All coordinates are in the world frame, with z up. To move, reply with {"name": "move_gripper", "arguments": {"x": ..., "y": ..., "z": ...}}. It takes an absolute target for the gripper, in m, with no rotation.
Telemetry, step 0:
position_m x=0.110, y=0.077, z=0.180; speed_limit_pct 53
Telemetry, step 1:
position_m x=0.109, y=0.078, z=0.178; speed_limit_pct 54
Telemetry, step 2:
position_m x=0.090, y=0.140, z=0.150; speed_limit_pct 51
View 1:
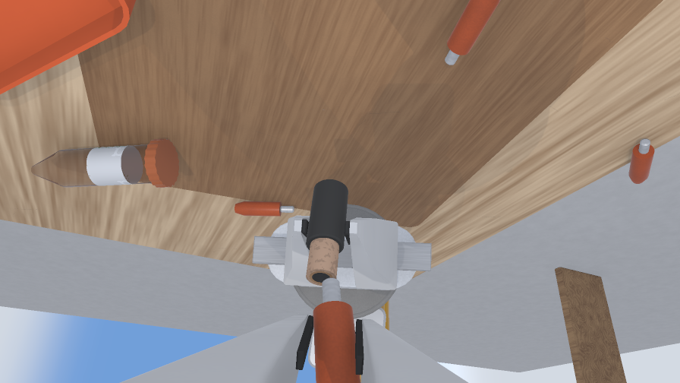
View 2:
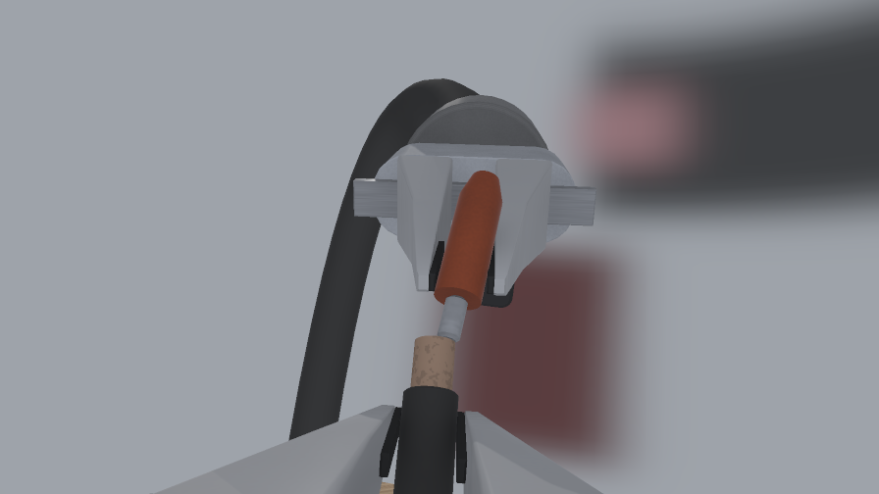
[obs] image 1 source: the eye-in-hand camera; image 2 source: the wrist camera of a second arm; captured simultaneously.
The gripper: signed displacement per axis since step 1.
x=-0.019, y=0.062, z=-0.028
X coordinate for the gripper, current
0.090 m
